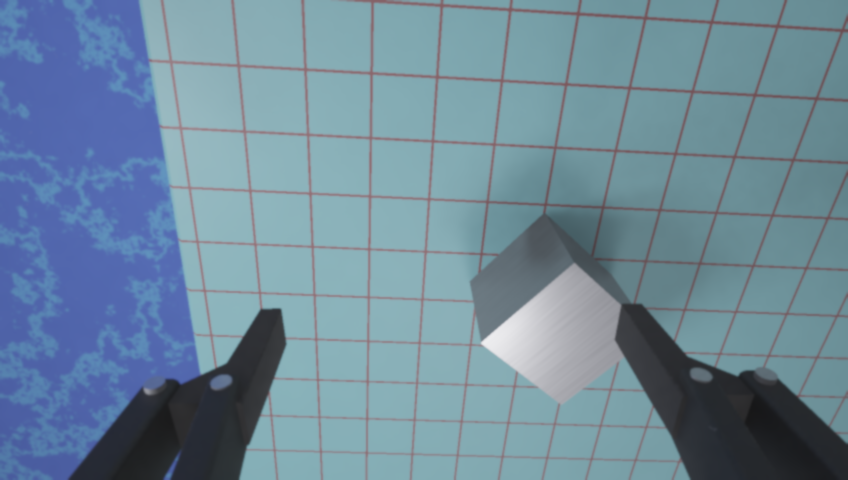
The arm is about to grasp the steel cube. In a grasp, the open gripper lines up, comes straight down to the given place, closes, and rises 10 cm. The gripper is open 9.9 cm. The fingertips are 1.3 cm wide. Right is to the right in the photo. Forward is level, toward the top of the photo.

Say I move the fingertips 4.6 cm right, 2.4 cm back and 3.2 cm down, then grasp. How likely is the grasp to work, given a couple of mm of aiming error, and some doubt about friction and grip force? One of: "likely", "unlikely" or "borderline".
likely

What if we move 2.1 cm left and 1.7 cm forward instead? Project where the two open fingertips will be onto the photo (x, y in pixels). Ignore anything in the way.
[203, 278] and [554, 274]

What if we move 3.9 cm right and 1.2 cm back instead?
[415, 359] and [735, 354]

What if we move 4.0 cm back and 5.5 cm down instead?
[324, 330] and [556, 327]

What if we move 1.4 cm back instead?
[289, 363] and [610, 359]

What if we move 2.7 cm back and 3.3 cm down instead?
[312, 334] and [575, 331]

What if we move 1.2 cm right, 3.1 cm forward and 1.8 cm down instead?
[327, 207] and [653, 203]

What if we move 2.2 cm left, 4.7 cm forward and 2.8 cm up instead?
[121, 217] and [597, 212]

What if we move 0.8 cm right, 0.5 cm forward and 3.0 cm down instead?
[324, 263] and [611, 260]
